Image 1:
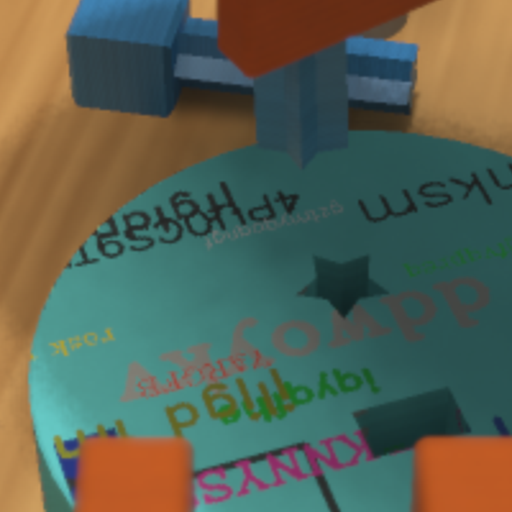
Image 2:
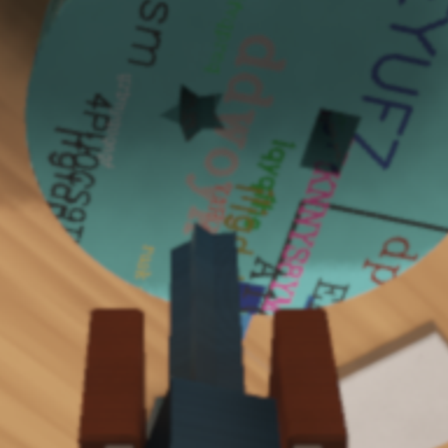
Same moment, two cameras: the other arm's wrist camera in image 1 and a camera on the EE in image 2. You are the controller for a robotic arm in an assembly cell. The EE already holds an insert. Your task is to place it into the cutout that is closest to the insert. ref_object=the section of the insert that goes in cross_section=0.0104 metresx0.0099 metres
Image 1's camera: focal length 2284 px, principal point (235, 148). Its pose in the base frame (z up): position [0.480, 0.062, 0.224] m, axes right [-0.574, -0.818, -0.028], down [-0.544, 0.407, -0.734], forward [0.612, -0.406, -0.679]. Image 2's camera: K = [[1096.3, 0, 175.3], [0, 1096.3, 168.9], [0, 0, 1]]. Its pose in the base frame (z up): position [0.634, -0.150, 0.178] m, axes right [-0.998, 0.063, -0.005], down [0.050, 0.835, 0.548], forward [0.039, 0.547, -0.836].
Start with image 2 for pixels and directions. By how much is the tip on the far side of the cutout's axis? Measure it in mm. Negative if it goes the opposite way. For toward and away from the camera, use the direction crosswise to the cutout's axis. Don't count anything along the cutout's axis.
6.6
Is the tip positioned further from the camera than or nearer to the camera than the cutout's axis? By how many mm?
further, 6.6 mm
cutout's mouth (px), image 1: (342, 283)
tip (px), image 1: (303, 138)
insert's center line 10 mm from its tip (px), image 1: (300, 71)
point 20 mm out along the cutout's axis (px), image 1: (343, 165)
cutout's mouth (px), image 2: (195, 113)
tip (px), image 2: (206, 248)
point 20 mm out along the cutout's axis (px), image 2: (196, 179)
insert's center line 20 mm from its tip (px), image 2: (209, 341)
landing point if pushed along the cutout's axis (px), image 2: (203, 146)
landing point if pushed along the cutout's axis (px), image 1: (305, 311)
